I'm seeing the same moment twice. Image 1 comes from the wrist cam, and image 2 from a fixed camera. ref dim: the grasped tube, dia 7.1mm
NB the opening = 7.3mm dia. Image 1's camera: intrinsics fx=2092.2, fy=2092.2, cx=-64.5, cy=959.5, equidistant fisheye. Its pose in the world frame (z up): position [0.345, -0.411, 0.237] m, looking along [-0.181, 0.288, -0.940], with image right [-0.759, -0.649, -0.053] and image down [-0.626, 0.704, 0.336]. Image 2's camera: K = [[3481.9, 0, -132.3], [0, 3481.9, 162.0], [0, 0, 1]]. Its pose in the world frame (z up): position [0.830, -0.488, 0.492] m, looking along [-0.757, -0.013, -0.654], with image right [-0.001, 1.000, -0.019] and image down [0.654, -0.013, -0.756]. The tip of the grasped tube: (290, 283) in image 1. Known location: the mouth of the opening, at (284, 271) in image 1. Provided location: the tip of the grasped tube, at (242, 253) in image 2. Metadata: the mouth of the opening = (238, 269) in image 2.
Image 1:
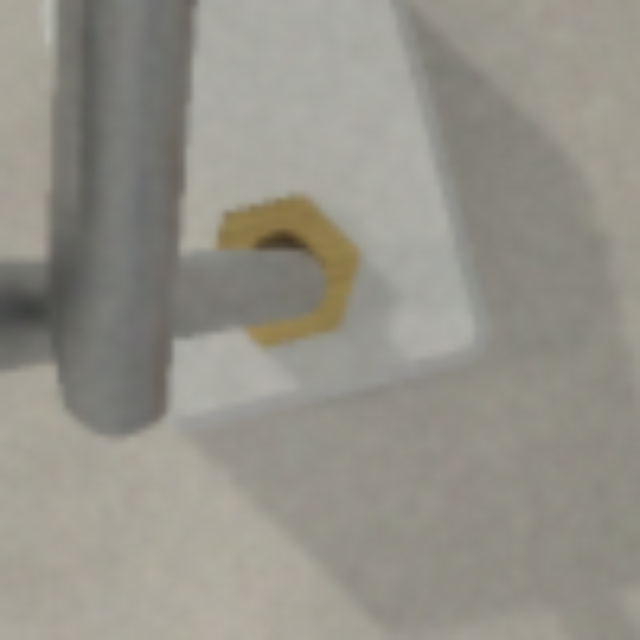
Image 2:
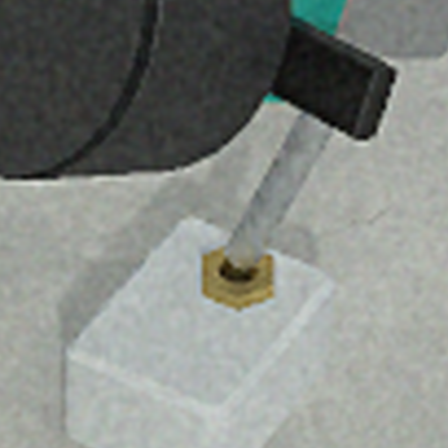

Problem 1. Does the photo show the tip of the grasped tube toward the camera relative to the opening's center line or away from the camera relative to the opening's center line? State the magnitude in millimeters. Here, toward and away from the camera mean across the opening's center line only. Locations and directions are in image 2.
Away, 1.1 mm

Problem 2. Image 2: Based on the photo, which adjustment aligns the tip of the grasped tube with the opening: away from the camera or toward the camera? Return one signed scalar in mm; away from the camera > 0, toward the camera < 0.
-1.1

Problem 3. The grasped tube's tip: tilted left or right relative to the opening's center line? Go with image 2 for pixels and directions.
Left

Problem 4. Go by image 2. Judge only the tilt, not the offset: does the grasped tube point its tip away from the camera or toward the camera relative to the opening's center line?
Away

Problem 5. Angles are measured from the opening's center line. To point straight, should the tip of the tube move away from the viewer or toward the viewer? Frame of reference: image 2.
toward
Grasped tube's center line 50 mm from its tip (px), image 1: (137, 300)
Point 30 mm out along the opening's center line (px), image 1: (322, 276)
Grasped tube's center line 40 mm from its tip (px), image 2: (306, 140)
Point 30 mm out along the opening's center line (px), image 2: (246, 153)
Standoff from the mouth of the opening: 3.1 mm
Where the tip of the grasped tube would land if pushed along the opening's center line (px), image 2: (241, 265)
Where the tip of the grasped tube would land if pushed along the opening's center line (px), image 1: (286, 283)
